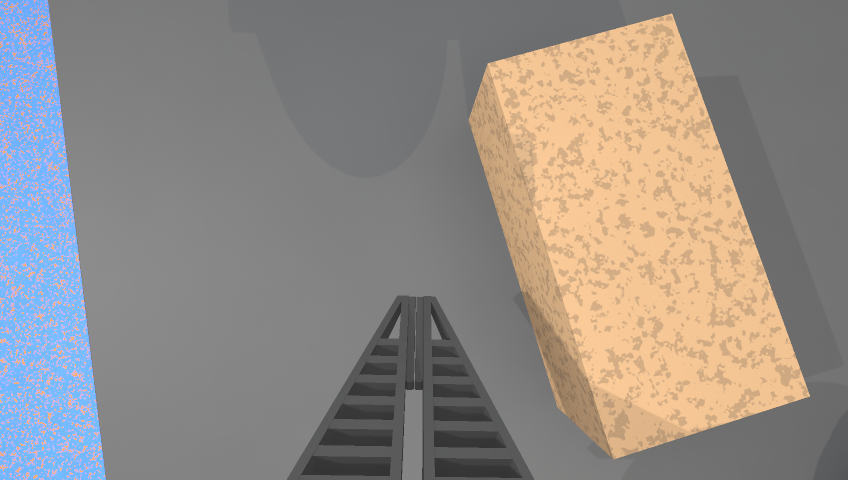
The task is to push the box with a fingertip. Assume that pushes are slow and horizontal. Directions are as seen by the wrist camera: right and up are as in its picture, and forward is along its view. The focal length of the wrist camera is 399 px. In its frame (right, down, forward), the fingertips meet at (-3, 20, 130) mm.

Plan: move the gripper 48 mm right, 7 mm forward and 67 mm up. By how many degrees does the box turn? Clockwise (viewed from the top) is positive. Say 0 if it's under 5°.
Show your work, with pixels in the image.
The push goes from (416, 300) to (555, 102).
In the image, it goes mostly up.
The center of mass is at (608, 232). Projected to the push's height, it's at (633, 227).
The push's line passes left of the center of mass.
Pushing up, left of the center of mass, turns it clockwise.
Answer: 21

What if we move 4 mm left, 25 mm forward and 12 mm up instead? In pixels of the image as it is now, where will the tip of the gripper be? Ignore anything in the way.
(408, 260)
